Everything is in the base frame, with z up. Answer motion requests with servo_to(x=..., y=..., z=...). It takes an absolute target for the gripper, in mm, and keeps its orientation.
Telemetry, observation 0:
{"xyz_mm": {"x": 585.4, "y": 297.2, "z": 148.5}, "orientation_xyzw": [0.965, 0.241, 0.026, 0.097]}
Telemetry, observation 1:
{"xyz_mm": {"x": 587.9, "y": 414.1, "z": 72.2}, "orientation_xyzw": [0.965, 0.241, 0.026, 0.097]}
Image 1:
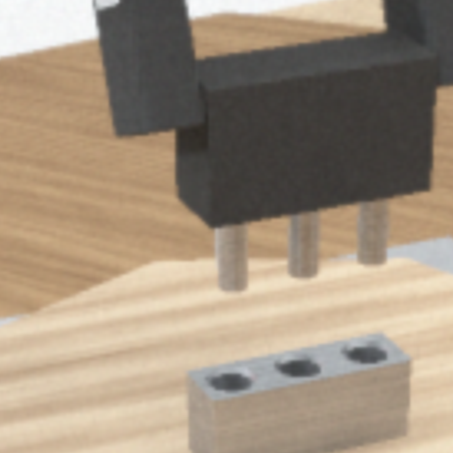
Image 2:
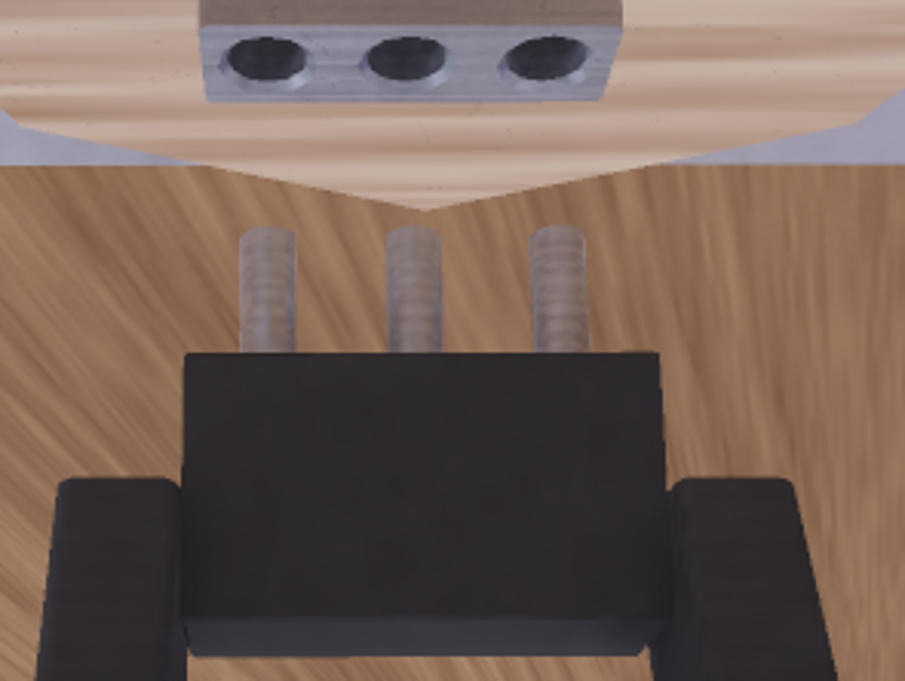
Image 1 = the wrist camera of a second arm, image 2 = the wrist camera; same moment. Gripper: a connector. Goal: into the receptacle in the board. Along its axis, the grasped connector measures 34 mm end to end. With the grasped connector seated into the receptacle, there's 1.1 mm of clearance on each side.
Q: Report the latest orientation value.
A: [0.965, 0.241, 0.026, 0.097]
